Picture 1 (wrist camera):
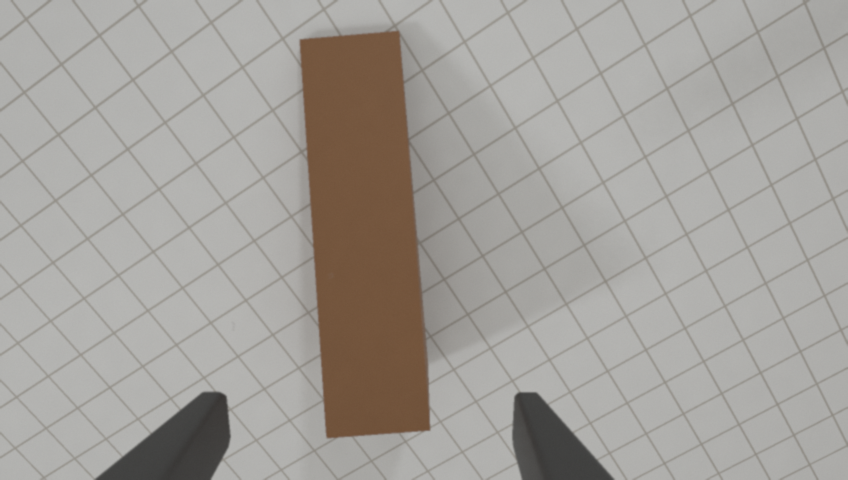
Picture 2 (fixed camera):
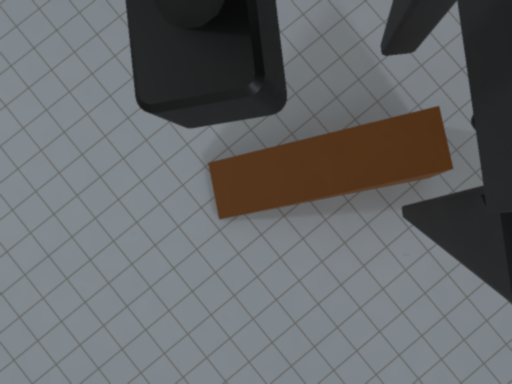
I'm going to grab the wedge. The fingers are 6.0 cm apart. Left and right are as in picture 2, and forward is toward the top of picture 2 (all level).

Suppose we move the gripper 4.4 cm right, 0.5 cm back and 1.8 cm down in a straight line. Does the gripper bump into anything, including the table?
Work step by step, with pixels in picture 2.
Path of the gripper's tip: [407, 128] to [501, 147]
Height above the table: 6.6 cm to 4.8 cm
Nothing is in the way.
Answer: No
